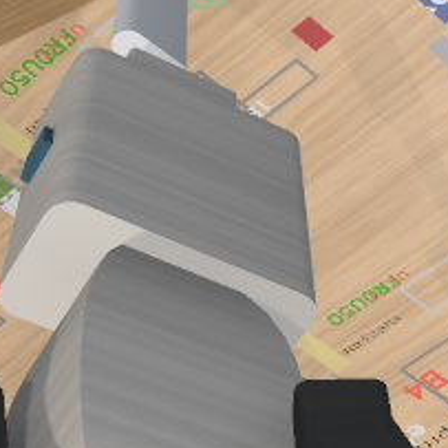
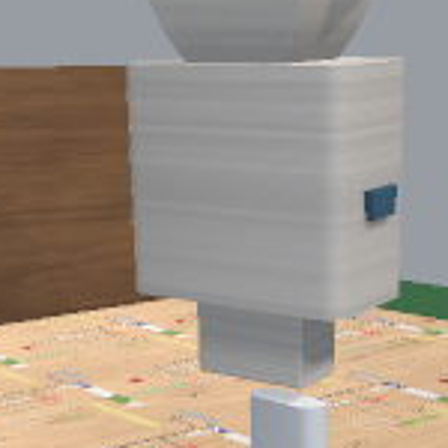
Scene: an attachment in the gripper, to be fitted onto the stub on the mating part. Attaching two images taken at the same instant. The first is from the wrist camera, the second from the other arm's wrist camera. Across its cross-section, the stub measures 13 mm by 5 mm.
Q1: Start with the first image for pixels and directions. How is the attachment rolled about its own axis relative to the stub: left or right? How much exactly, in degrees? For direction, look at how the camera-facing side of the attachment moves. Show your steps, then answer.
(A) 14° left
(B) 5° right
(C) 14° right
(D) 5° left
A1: Across its leading end, its midline runs from (118, 68) to (222, 114)
Matched to the stub, that would run from (126, 57) to (214, 124)
So it's rolled about 14° left
Final answer: A

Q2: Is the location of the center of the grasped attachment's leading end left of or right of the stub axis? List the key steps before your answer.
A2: Leading end at (171, 91), stub at (149, 59)
Gap along the axis ≈ 2.7 mm
Pushed straight on, it lands at (171, 79)
Its miss has a component of 23.5 px right
Scale that way ≈ 6.87 px/mm
Offset = 23.5 / 6.87 = 3.4 mm
Final answer: Right

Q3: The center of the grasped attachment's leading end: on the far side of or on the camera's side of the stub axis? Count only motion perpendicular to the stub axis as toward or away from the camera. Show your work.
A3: The first image: leading end at (171, 91), stub at (149, 59)
The second image: leading end at (266, 371), stub at (287, 397)
Let g be the gap along the axis, d the offset away from the first image's camera, and s the offset to the right in the first image
s ≈ 3.4 mm
In the first image it looks 4.4 mm out along the axis: 0.6 g + 0.8 d - 0.01 s = 4.4
In the second image it looks 3.6 mm out along the axis: 0.97 g + 0.25 d + 0.03 s = 3.6
Solving: g = 2.7 mm, d = 3.5 mm
Final answer: Far side

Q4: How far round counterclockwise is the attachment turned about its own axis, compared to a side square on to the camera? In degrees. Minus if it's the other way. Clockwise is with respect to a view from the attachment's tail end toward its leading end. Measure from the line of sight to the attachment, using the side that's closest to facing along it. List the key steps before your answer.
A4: Across its leading end, its midline runs from (118, 68) to (222, 114)
Square to the camera, that would run from (112, 88) to (230, 94)
So it's rolled about 25° clockwise
Final answer: -25

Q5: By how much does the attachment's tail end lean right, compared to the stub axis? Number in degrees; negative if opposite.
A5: -1

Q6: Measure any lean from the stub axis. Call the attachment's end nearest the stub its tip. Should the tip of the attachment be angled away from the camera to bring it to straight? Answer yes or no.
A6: no

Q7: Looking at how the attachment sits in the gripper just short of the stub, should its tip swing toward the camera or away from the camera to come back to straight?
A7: Its tip should swing 4° toward the camera.
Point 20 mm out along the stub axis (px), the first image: (143, 152)
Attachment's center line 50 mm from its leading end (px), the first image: (155, 363)
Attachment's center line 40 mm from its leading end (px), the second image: (262, 73)
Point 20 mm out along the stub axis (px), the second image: (285, 251)
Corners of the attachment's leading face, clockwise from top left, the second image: (197, 370), (234, 355), (336, 373), (301, 390)
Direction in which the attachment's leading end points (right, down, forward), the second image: [0.02, 0.95, 0.31]
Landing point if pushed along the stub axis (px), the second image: (266, 390)

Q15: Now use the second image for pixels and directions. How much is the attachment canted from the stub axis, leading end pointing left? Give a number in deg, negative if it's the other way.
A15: 0
